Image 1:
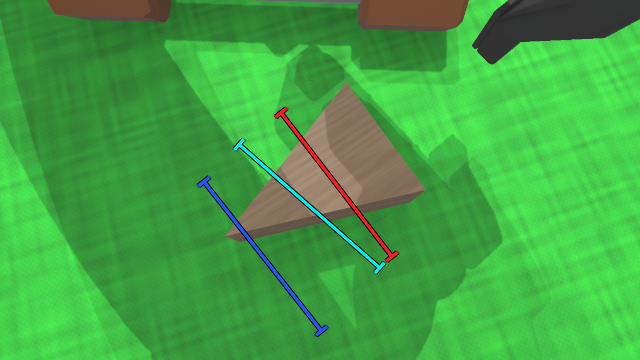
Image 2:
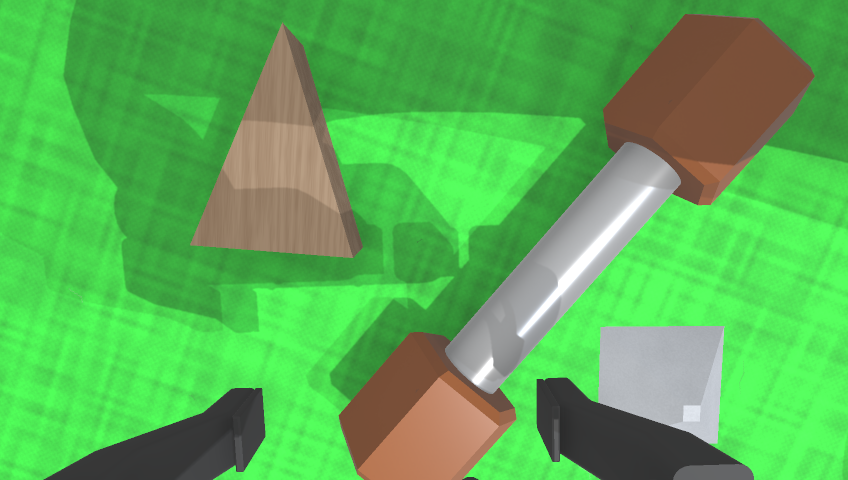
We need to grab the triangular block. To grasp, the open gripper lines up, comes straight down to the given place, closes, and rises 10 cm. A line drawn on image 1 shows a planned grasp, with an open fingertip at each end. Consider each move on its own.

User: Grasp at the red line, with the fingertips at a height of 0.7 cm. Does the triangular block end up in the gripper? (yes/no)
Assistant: yes

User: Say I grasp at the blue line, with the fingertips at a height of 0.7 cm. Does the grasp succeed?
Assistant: Yes
